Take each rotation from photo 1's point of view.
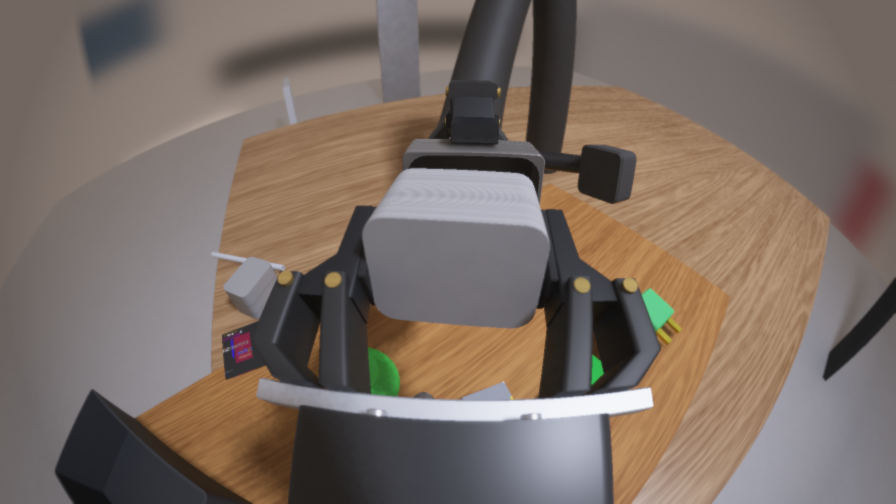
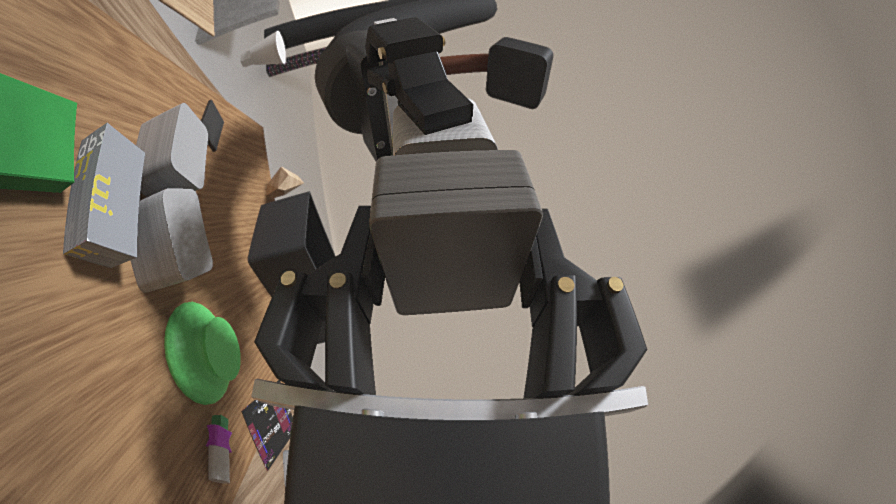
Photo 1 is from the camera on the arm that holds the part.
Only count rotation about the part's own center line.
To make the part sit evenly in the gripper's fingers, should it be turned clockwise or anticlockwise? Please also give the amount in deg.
0 degrees
